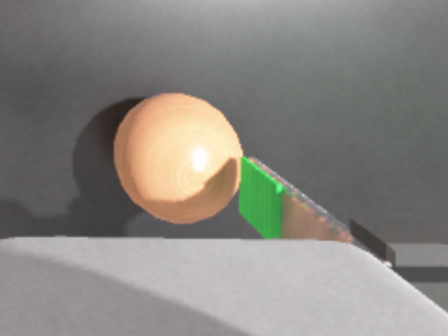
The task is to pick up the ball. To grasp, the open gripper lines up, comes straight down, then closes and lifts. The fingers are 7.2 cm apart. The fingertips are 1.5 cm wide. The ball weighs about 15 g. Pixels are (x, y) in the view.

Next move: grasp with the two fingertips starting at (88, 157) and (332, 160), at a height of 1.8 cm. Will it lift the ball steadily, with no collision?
Yes
